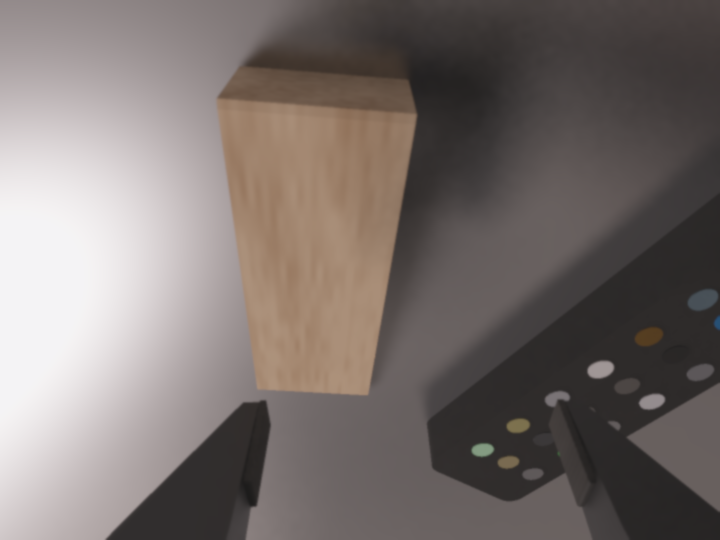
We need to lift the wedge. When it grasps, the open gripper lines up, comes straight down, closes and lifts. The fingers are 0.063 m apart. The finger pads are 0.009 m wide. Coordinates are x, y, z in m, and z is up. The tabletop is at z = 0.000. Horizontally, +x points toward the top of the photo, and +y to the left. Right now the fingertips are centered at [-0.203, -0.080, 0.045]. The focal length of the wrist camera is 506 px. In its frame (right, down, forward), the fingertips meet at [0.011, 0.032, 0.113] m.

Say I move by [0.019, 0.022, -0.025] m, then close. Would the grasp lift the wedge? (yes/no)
no
